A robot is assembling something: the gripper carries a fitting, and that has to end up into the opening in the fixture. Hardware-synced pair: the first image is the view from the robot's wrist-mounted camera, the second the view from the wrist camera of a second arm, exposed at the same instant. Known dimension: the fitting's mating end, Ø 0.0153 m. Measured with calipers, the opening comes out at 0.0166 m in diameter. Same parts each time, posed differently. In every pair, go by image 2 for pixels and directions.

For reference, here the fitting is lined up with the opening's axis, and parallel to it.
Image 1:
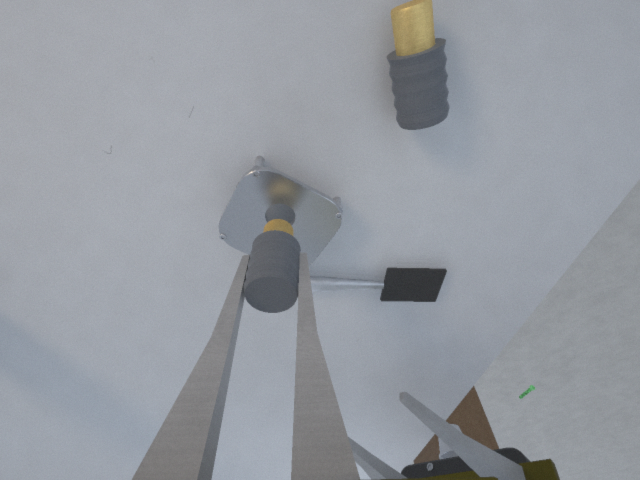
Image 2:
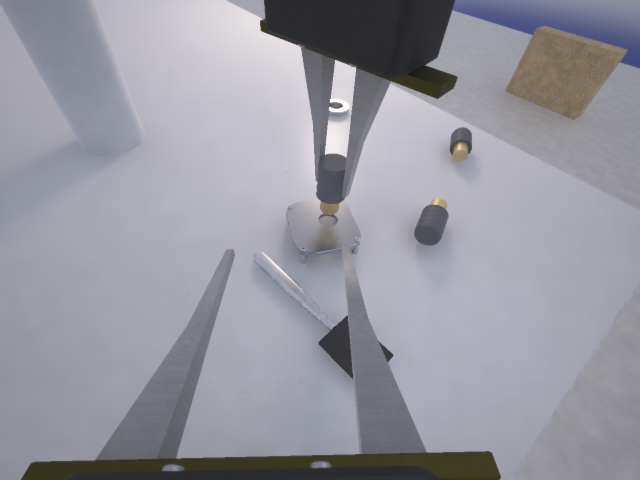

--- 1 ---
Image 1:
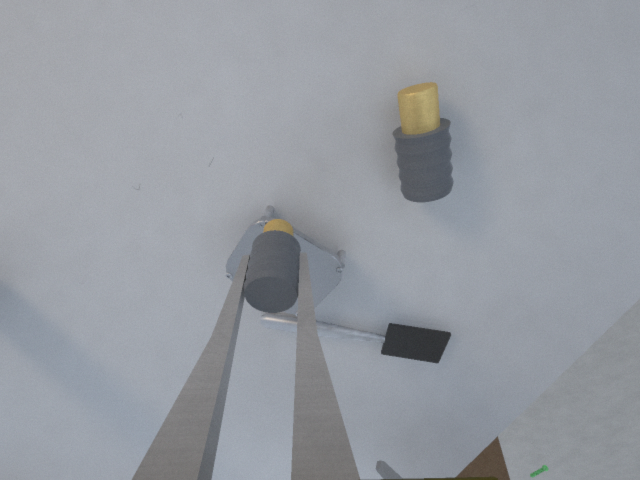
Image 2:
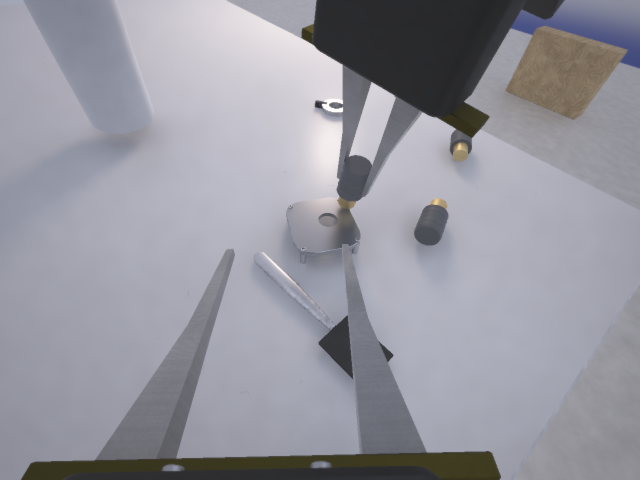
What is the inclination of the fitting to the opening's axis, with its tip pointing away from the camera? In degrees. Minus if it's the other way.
+8

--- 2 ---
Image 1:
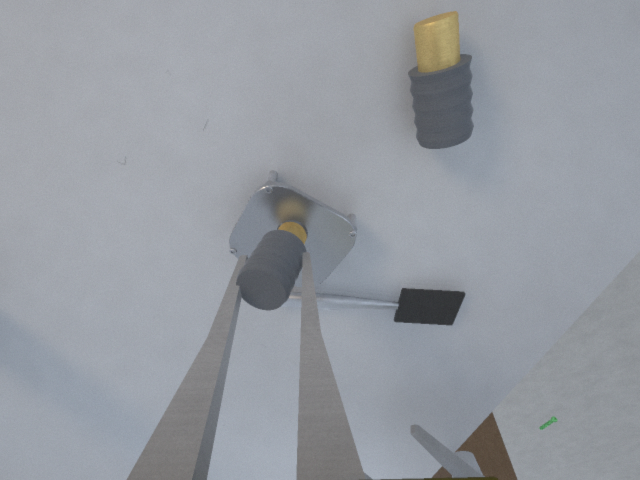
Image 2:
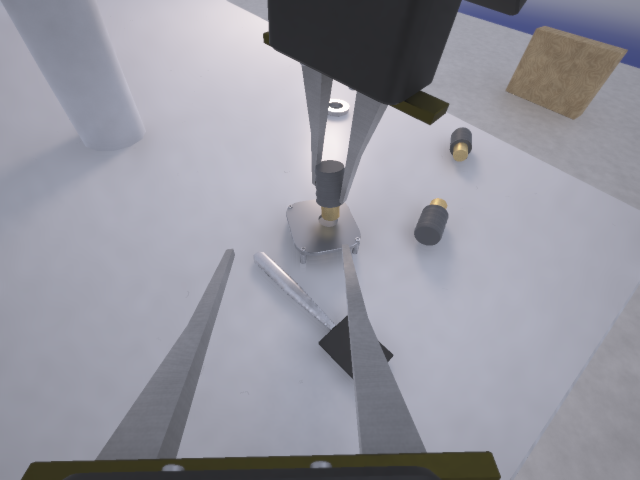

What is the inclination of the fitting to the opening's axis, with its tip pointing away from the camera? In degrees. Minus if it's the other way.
-10

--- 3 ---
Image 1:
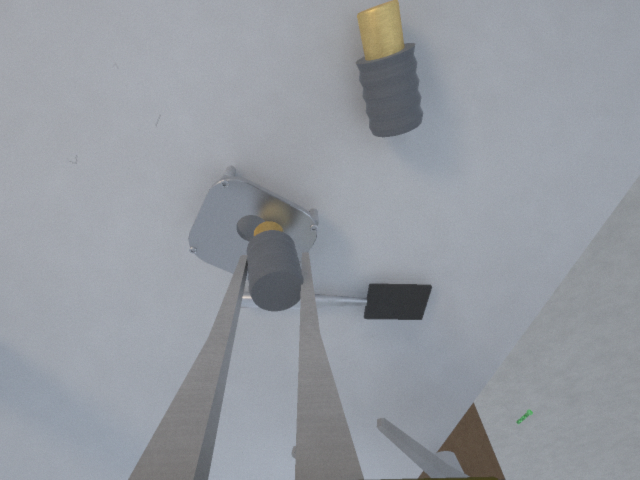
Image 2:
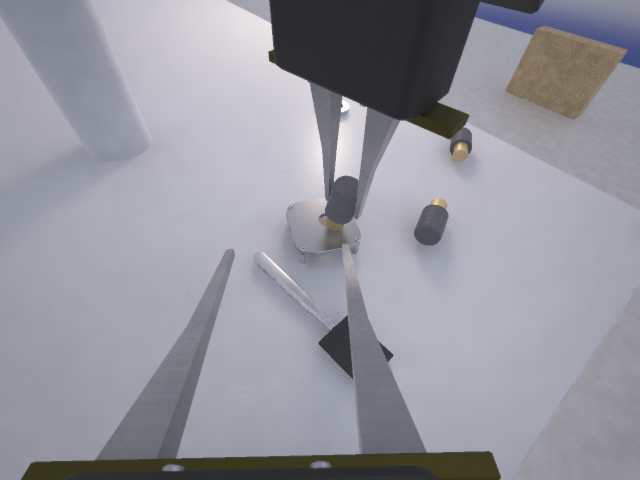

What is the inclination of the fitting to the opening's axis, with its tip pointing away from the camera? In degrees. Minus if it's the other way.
+6

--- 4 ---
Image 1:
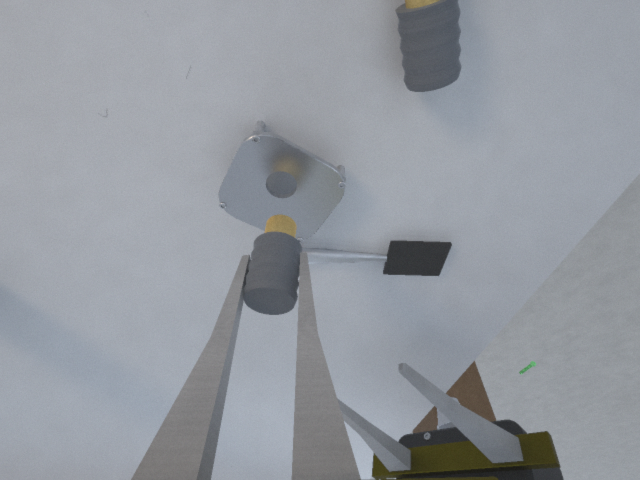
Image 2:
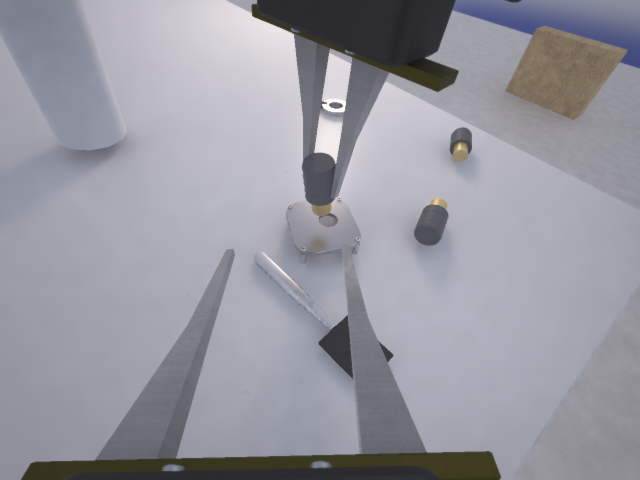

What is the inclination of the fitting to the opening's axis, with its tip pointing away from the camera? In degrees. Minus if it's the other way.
+4
